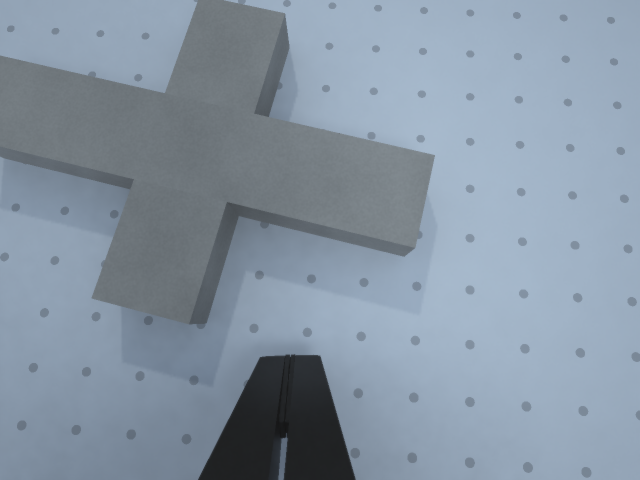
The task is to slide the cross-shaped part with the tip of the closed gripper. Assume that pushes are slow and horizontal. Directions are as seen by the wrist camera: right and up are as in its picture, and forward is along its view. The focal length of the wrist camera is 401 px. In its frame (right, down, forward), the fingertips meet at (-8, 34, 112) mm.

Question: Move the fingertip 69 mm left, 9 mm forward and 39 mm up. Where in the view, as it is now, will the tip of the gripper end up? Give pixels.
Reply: (64, 223)

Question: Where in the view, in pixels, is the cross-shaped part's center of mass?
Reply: (203, 156)

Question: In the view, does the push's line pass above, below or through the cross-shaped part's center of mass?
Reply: Below it

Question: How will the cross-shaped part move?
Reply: It slides, and turns clockwise by about 45° (seen from above).

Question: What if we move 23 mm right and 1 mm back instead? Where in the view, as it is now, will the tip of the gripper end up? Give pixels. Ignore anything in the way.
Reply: (374, 363)
